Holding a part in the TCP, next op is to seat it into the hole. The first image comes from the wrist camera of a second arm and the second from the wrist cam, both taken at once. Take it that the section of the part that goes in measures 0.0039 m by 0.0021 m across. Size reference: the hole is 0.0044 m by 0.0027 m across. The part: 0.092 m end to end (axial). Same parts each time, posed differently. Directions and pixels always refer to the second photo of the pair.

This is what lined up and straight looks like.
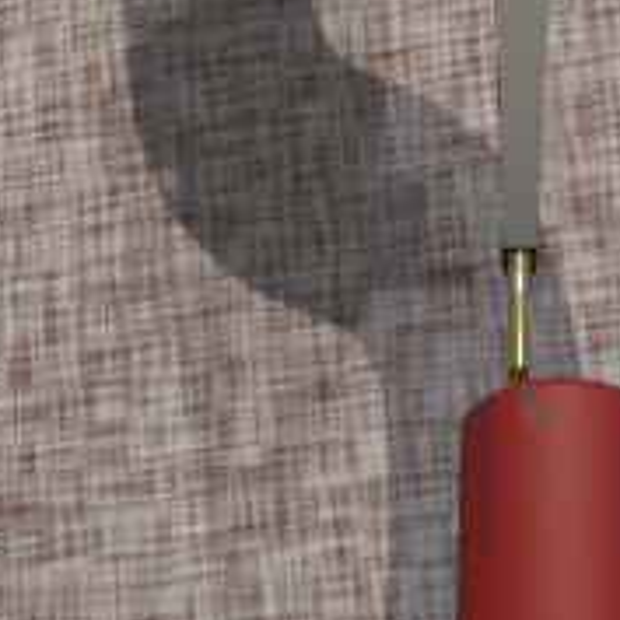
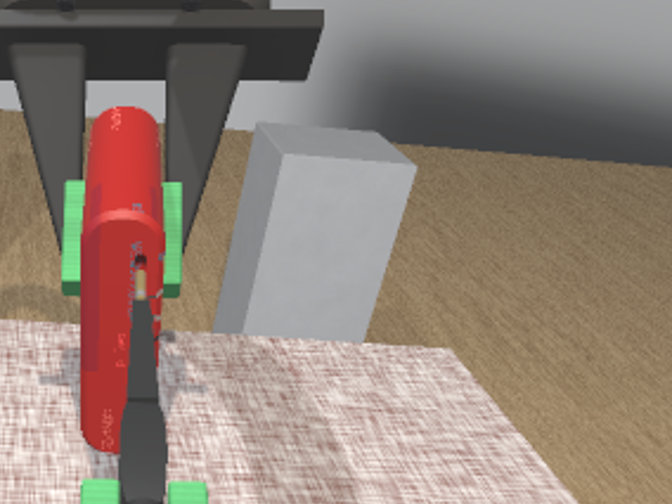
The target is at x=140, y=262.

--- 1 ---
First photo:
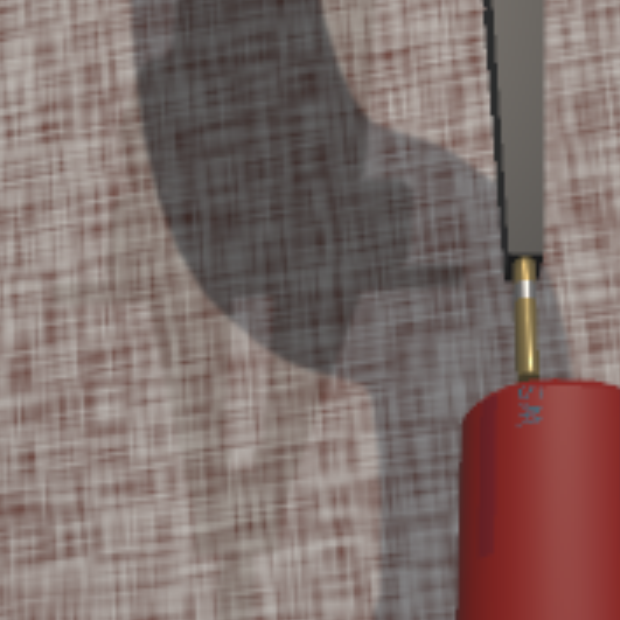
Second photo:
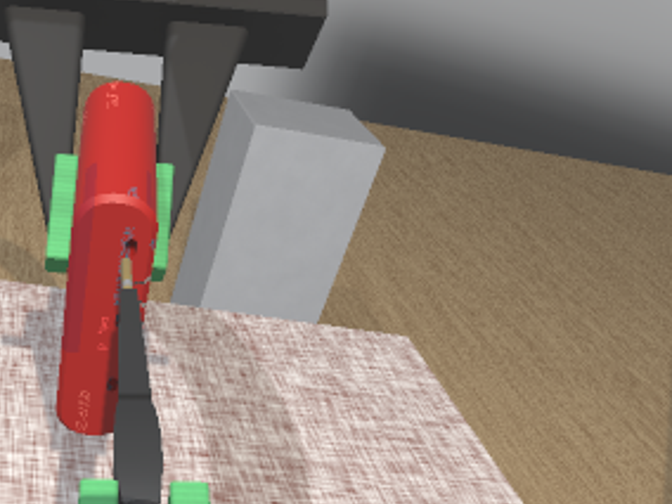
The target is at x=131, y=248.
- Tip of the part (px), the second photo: x=125, y=265
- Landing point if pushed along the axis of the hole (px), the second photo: x=126, y=250
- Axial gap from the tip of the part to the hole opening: 6 mm

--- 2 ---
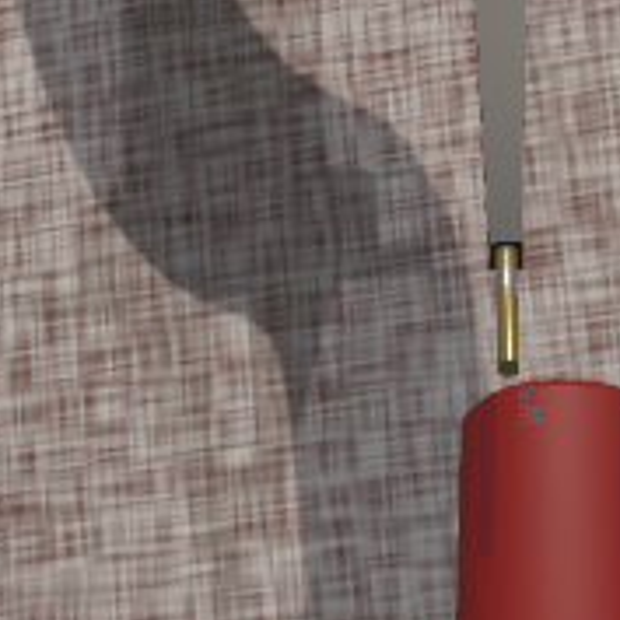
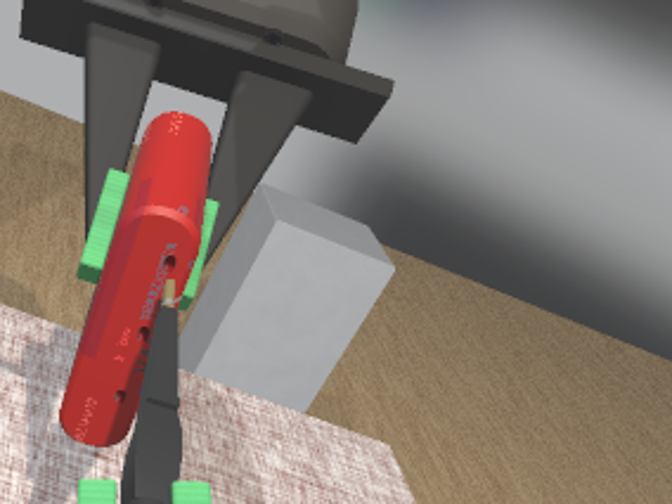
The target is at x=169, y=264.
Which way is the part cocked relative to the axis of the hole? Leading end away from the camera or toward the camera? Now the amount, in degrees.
0°
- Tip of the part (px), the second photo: x=169, y=285
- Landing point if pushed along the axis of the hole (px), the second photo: x=171, y=269
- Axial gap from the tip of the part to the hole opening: 7 mm

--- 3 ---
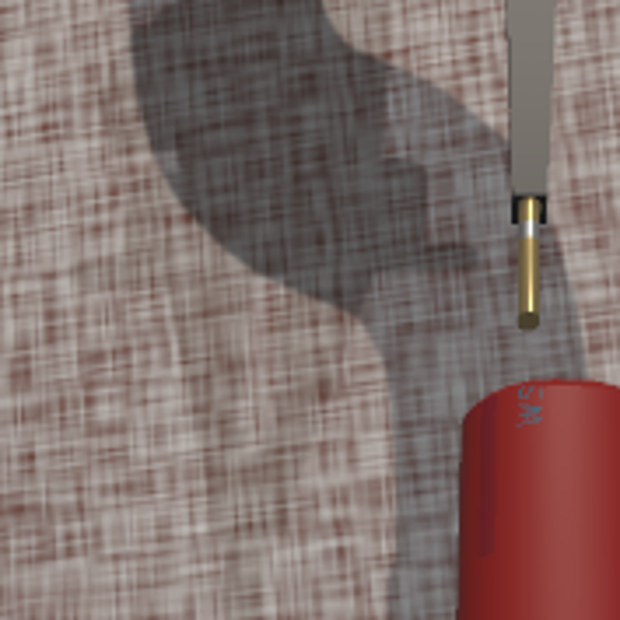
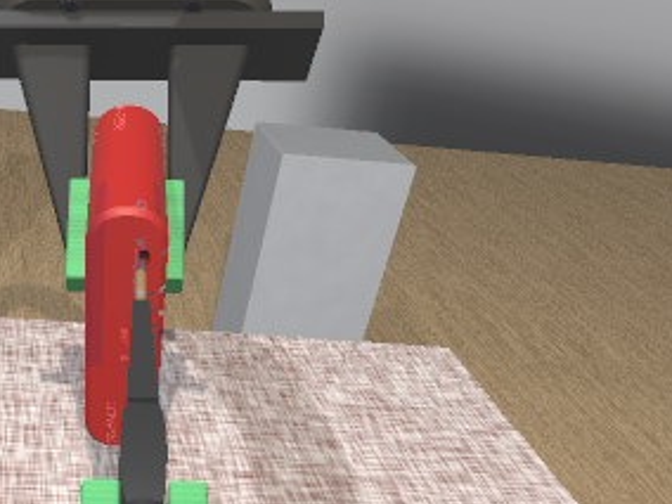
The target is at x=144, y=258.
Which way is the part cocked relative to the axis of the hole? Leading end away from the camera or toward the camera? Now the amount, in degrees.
0°
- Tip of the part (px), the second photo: x=140, y=277
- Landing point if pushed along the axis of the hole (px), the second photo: x=140, y=251
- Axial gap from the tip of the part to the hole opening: 11 mm

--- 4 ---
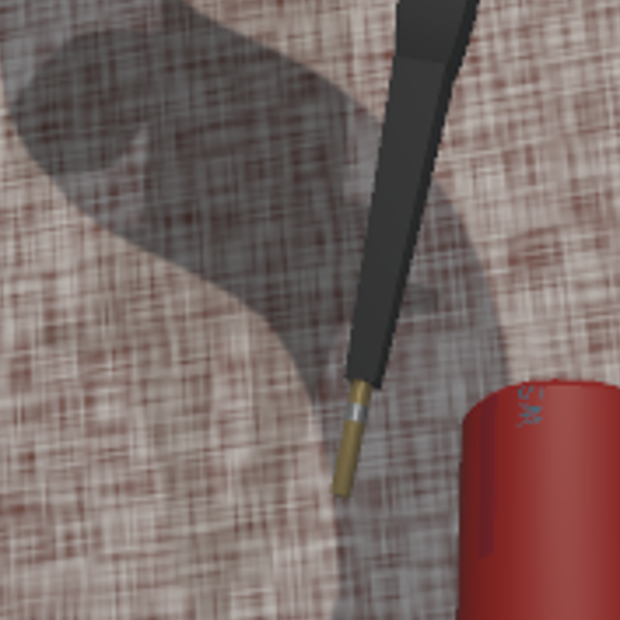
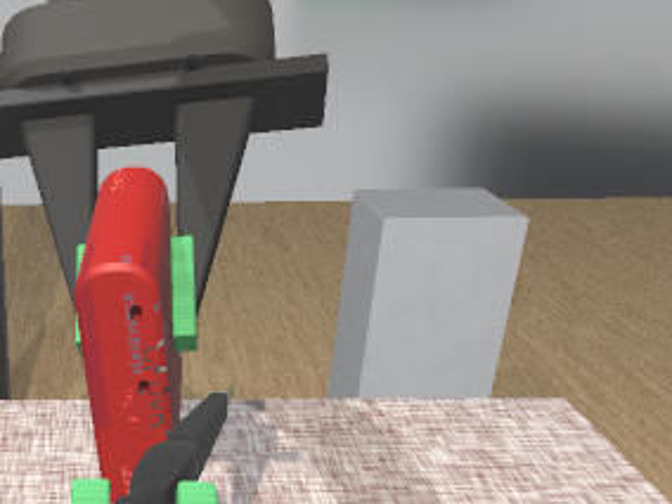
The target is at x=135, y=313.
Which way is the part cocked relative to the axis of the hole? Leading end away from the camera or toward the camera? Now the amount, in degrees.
17° away
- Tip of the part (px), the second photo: x=230, y=388
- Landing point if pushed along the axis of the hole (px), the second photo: x=230, y=385
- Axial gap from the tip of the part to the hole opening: 2 mm

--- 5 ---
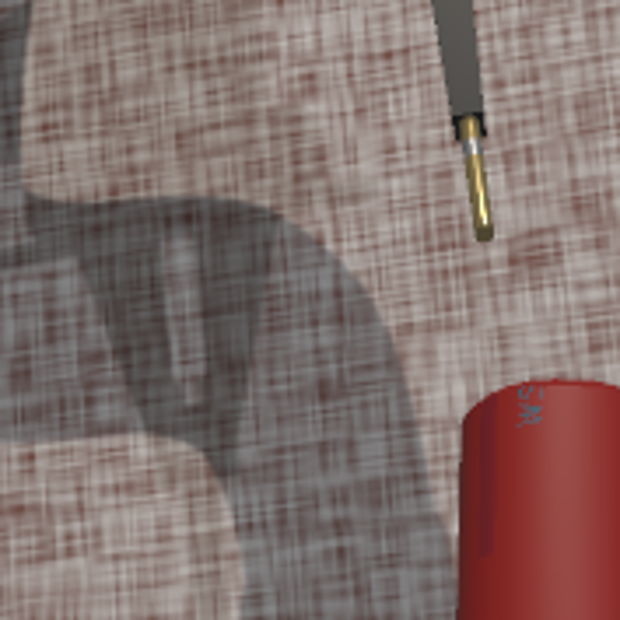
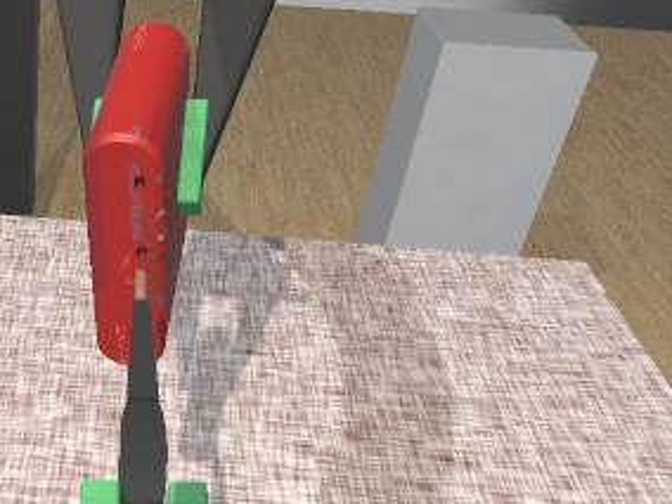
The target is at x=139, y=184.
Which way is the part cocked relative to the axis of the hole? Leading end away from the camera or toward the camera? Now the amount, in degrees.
8° away
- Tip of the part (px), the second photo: x=140, y=277
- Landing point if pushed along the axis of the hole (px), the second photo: x=155, y=208
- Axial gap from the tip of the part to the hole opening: 26 mm
